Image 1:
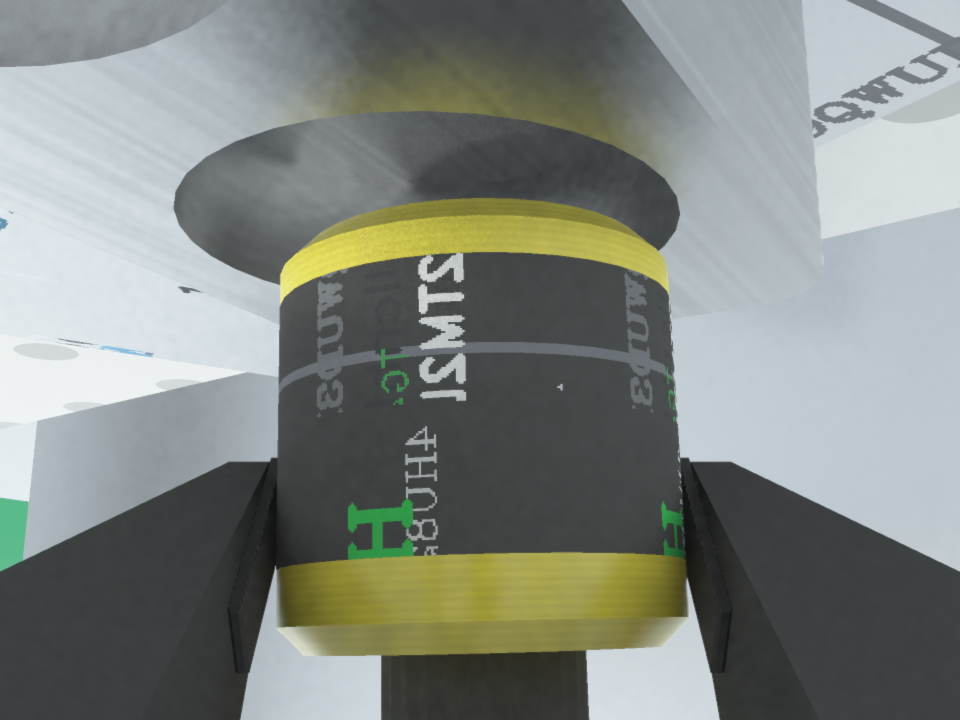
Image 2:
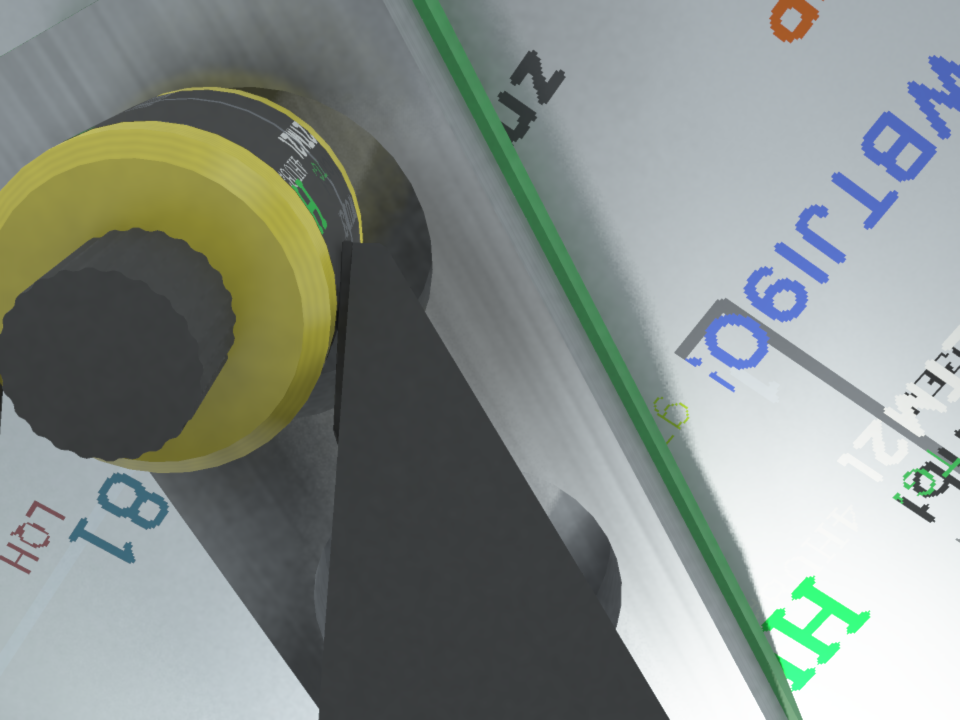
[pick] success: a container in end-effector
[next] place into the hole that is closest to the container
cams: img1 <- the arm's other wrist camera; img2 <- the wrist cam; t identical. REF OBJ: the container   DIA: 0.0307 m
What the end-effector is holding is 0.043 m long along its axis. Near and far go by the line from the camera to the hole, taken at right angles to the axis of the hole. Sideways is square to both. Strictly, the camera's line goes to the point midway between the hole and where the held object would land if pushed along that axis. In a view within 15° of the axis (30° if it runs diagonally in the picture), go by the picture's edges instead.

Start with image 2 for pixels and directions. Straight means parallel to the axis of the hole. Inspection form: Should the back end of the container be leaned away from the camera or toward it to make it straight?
The back end should be leaned 2° away from the camera.
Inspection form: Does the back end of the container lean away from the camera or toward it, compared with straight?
The back end leans 2° toward the camera.
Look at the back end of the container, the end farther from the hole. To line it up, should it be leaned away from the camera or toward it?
Away
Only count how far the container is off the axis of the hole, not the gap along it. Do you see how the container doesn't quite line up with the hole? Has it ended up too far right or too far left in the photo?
It's ended up too far left.
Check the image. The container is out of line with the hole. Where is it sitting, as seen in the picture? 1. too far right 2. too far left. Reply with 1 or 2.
2
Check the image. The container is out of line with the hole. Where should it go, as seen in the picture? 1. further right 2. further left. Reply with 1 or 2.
1
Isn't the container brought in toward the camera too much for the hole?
Yes
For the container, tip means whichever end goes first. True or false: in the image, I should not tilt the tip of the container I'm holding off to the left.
False
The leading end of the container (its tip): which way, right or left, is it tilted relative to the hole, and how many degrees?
Right, 3°
